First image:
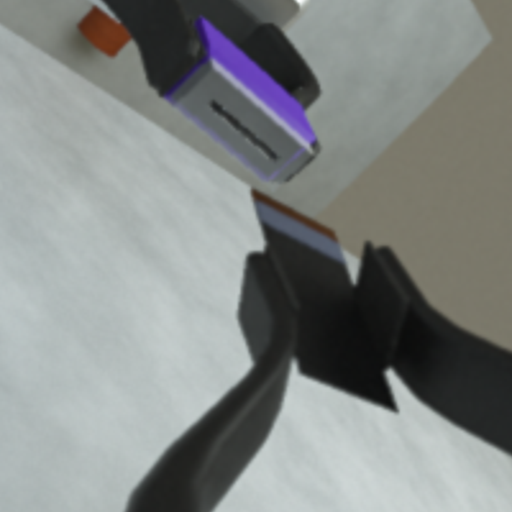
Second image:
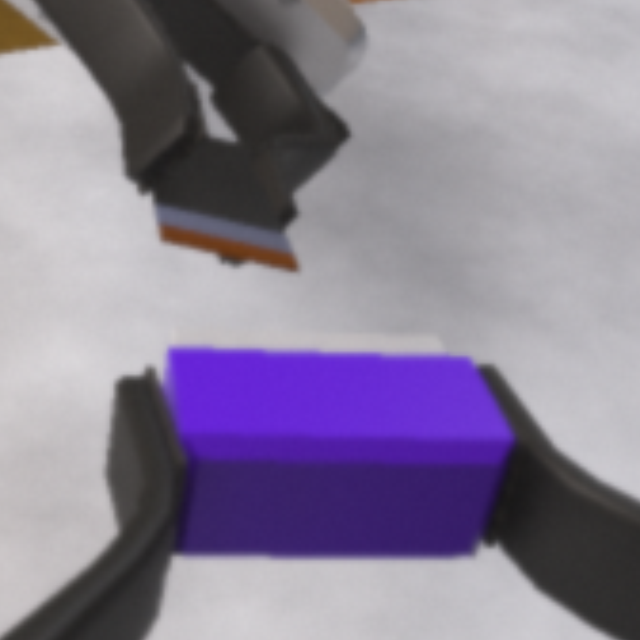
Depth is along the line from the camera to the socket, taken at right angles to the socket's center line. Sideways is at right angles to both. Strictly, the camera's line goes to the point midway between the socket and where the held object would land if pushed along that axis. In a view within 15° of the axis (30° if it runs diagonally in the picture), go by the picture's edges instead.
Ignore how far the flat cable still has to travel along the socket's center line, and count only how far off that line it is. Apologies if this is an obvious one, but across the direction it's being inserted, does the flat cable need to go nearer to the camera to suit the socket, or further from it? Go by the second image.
further
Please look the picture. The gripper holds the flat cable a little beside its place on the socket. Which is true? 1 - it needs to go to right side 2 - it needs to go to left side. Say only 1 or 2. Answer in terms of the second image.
1
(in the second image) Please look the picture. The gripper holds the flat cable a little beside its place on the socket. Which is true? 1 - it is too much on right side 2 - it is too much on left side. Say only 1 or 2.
2
